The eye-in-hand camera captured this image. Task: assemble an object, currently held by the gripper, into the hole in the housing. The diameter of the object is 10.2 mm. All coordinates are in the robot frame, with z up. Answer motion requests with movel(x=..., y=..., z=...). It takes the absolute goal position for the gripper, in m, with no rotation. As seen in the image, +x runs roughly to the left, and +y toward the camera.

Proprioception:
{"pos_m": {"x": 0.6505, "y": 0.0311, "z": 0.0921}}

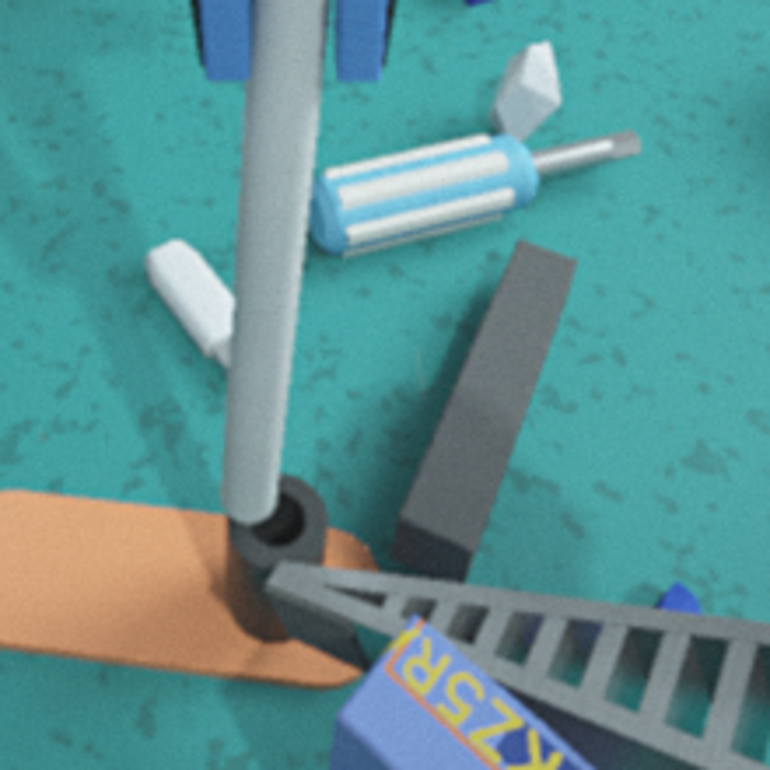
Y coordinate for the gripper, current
0.0311 m
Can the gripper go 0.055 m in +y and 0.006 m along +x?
movel(x=0.6565, y=0.0861, z=0.0921)
